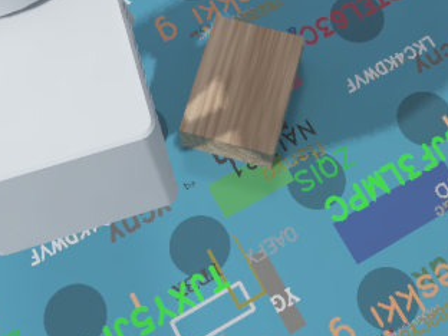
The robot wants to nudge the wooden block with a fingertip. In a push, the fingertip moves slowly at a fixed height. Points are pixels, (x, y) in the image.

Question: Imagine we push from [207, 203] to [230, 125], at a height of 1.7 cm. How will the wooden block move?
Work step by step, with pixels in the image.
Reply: In the image, it goes mostly up.
The center of mass is at [243, 91]. Projected to the push's height, it's at [243, 86].
The push's line passes through the center of mass.
Pushing up, through the center of mass, slides it with almost no turn.
Answer: It slides along with almost no turn.
